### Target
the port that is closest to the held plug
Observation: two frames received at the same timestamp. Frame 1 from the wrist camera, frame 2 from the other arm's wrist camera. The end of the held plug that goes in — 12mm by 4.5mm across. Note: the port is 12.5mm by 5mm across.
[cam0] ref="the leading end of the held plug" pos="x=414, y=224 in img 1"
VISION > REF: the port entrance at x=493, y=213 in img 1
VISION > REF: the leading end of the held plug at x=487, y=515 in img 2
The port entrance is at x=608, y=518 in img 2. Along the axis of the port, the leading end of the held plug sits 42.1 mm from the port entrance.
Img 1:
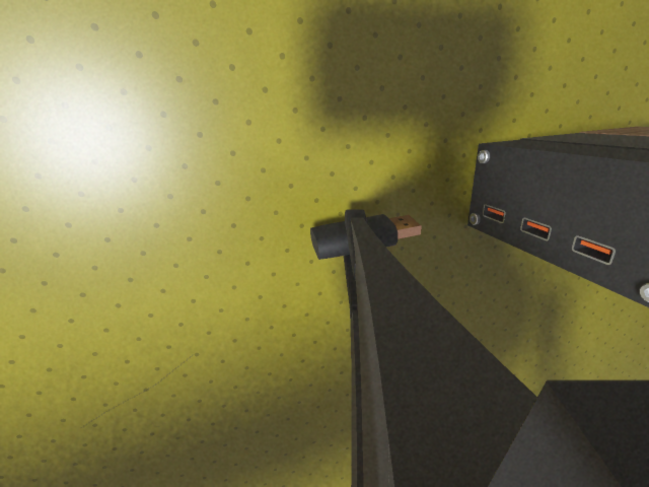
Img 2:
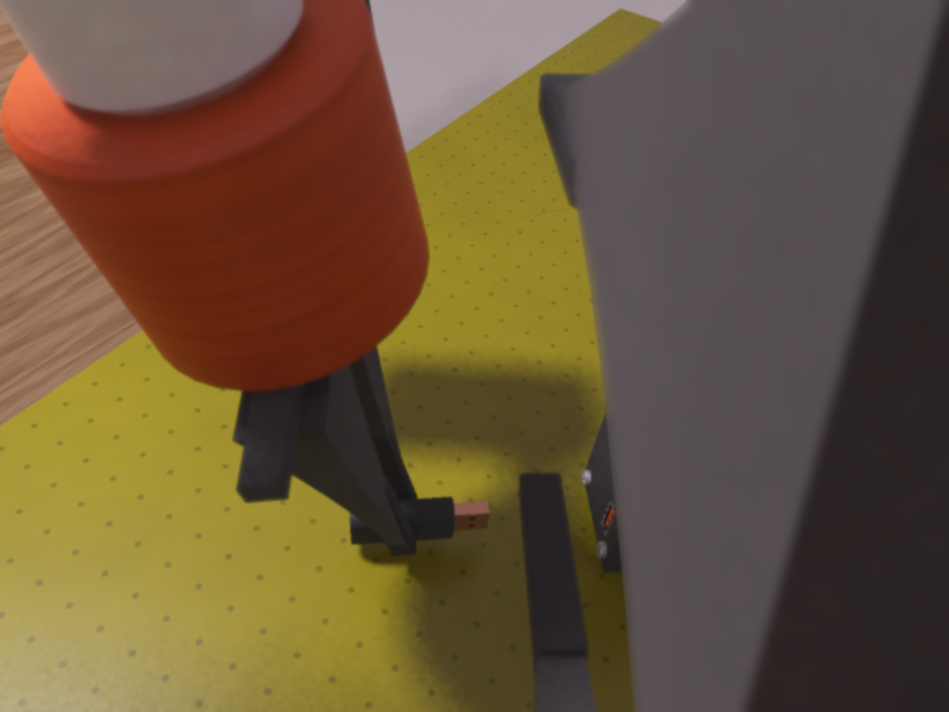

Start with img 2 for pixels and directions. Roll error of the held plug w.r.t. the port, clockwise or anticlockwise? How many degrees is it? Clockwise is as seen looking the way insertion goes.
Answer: 7.5° clockwise

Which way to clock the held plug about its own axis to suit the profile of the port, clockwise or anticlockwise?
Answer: anticlockwise

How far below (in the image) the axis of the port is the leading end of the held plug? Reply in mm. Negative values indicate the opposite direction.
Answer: -0.6

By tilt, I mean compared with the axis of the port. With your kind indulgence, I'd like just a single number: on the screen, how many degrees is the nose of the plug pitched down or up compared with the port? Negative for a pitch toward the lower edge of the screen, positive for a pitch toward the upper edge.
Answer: +4.3°

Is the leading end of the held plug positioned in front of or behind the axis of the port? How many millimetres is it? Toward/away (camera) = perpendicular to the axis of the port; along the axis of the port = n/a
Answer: 0.4 mm behind
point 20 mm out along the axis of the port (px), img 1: x=457, y=219
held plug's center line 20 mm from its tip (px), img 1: x=372, y=232
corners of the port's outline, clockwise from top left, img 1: x=484, y=205, x=504, y=212, x=502, y=222, x=483, y=214
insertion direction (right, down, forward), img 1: [0.96, -0.16, 0.23]
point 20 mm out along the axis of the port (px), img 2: x=551, y=517
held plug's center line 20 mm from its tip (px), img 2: x=428, y=519
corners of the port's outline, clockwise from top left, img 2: x=611, y=501, x=614, y=514, x=605, y=534, x=602, y=522
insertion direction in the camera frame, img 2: [0.99, 0.04, 0.13]
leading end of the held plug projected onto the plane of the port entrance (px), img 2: x=607, y=516
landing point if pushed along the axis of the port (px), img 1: x=493, y=212

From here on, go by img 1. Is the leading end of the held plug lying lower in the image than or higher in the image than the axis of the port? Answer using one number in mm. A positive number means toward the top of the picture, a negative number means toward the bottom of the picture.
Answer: +0.7
